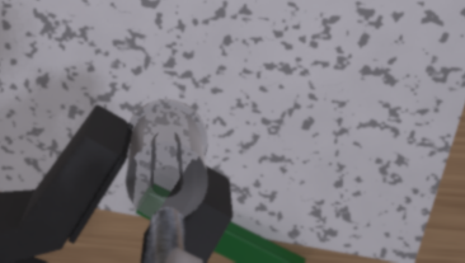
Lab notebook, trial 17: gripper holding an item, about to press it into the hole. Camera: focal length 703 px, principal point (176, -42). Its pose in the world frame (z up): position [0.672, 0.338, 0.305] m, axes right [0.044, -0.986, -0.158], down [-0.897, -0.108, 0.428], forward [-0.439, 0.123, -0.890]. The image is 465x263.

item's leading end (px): (167, 224)
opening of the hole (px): (166, 181)
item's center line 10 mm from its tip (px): (165, 246)
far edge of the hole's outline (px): (167, 197)
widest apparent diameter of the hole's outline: 33 px
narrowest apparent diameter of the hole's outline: 32 px
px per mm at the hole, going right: 4.9
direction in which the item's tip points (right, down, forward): [0.02, 0.05, 1.00]
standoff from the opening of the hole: 27 mm
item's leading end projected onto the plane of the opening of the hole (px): (166, 163)
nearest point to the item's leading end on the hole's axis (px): (167, 247)

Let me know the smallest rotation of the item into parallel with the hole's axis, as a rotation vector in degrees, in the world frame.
[2, -8, -2]

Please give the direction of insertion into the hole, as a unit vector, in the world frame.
[-0.36, 0.15, -0.92]

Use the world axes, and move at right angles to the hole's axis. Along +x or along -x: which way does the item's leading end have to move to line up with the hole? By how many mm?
-x, 4 mm

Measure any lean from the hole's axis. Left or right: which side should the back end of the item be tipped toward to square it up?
Right

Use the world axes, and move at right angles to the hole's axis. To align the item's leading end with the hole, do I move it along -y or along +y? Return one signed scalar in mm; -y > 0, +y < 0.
0

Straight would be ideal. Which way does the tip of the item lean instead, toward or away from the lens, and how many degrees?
Away from the lens, 8.0°

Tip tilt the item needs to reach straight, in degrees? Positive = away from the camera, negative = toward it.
-8.0°

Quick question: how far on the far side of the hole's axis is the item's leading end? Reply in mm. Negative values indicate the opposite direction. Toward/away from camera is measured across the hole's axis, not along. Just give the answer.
-4

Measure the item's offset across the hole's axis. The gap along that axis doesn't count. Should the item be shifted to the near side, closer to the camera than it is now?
No

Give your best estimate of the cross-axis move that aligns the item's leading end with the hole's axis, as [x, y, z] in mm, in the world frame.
[-3.6, -0.4, 1.3]
